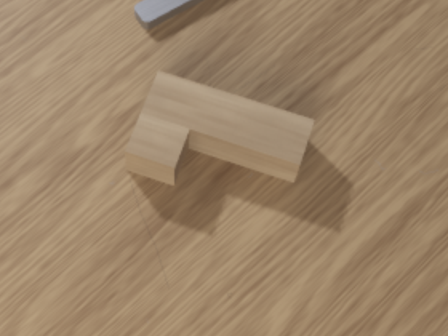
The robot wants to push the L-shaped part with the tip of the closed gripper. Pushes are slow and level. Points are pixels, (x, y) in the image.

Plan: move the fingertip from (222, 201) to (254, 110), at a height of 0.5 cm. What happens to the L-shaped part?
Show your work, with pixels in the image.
In the image, it goes mostly up.
The center of mass is at (211, 131). Projected to the push's height, it's at (210, 137).
The push's line passes right of the center of mass.
Pushing up, right of the center of mass, turns it counterclockwise.
Answer: It slides, and turns counterclockwise by about 50° (seen from above).
